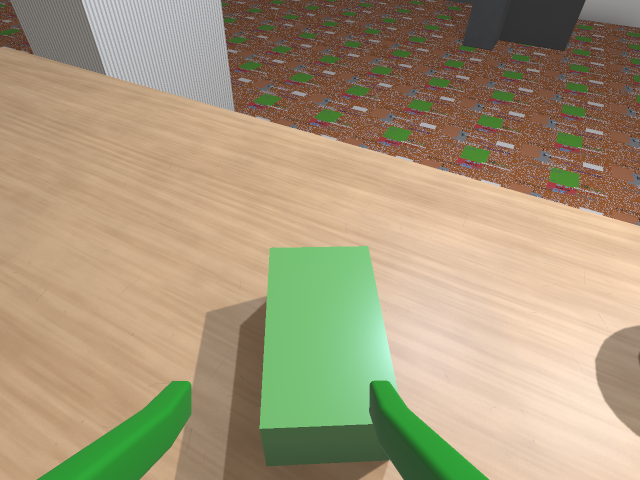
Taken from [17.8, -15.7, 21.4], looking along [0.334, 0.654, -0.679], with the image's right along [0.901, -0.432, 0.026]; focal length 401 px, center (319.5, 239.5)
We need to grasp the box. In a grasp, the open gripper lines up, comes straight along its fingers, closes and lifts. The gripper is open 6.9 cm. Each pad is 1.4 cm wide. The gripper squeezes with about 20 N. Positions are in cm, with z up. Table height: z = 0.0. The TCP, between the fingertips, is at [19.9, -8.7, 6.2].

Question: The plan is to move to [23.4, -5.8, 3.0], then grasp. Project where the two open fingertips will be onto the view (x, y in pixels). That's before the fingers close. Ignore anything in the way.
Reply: [259, 351] and [392, 351]

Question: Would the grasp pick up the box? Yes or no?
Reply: Yes
